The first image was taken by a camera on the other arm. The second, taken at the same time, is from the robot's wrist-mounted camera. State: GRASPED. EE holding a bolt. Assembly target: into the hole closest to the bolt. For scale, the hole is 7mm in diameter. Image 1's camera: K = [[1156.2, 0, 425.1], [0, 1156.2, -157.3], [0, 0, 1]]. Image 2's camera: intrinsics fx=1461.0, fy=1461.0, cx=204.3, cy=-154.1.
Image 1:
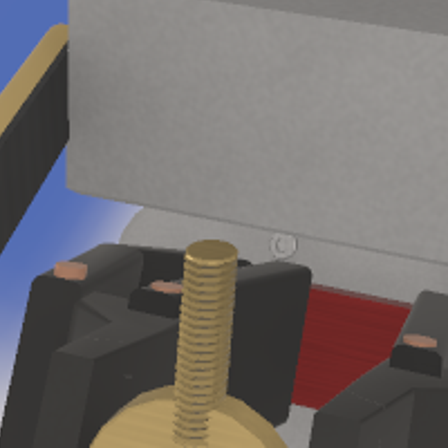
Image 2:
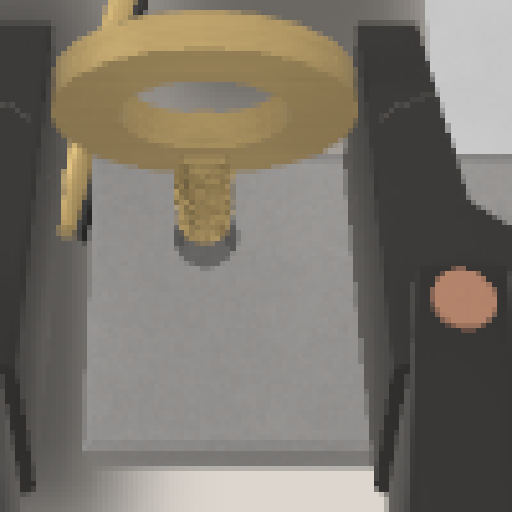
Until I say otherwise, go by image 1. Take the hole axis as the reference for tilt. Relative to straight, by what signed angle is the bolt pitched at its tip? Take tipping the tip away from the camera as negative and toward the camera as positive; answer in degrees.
-6°
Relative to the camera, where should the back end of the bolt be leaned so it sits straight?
Away from the camera
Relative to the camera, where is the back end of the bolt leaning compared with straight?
Toward the camera
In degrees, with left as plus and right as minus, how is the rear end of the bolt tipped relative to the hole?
+2°
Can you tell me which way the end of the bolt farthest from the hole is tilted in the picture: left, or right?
Left
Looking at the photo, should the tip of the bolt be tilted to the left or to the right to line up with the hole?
To the left.
